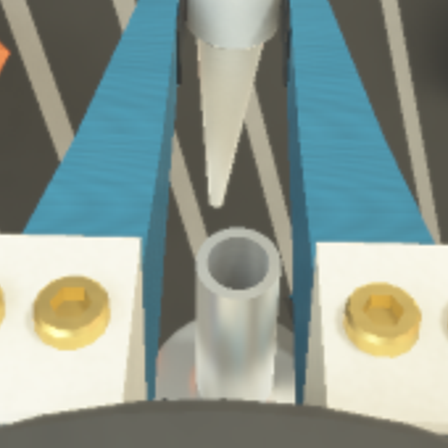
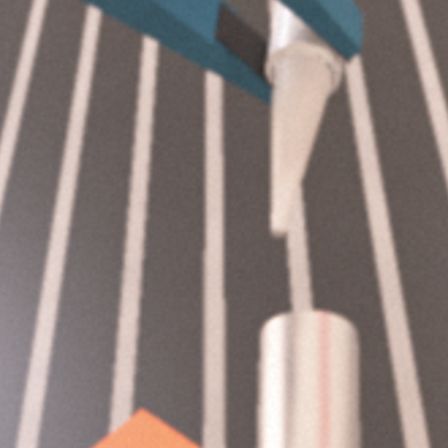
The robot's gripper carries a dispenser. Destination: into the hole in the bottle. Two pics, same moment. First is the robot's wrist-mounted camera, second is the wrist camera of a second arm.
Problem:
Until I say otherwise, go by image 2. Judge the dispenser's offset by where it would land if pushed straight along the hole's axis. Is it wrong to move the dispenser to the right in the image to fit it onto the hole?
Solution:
No
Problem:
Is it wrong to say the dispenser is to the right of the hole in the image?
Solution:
Yes
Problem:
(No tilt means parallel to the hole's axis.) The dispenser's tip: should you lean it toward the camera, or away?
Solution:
away
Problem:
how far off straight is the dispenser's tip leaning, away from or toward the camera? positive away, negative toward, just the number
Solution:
-2°
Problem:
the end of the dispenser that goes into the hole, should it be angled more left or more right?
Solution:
right
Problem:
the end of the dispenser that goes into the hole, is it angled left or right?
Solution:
left
